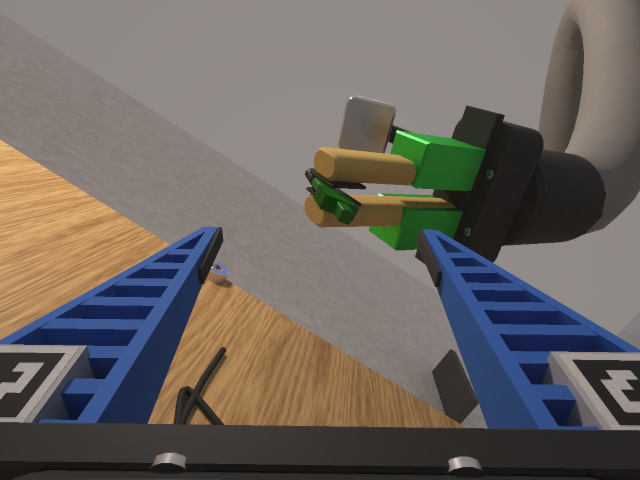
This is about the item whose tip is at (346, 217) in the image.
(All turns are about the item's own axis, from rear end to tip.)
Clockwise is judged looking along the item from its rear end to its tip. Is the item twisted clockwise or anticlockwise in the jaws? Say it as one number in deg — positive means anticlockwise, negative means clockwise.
14
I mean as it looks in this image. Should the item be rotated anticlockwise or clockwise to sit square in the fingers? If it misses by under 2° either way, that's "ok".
anticlockwise
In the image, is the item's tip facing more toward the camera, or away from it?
toward
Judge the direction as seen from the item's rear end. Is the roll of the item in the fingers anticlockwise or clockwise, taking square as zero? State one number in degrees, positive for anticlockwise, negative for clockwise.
14
